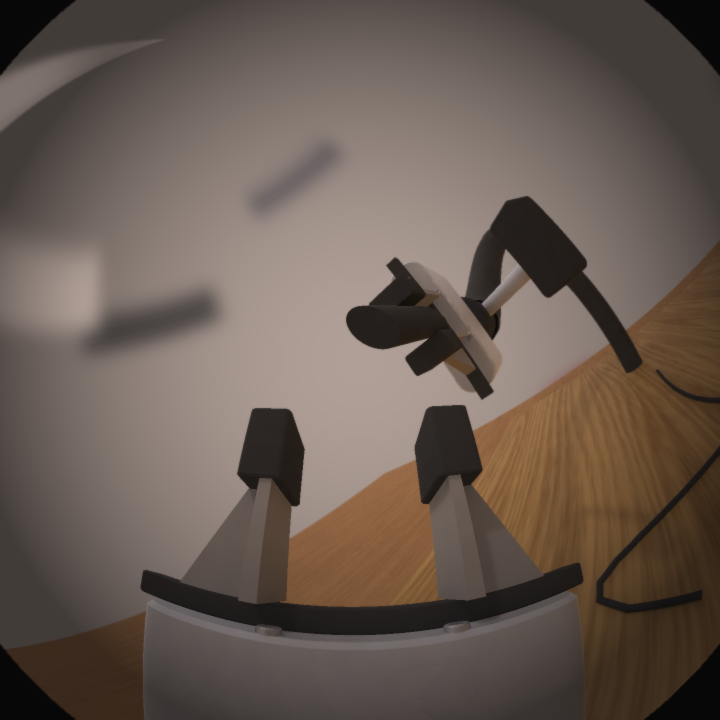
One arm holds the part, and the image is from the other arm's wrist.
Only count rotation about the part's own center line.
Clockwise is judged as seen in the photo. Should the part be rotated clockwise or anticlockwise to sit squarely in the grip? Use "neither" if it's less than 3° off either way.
clockwise
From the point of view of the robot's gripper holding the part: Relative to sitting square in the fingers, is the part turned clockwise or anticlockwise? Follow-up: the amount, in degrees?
31° clockwise
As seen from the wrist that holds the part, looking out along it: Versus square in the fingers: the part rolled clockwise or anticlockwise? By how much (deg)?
31° clockwise
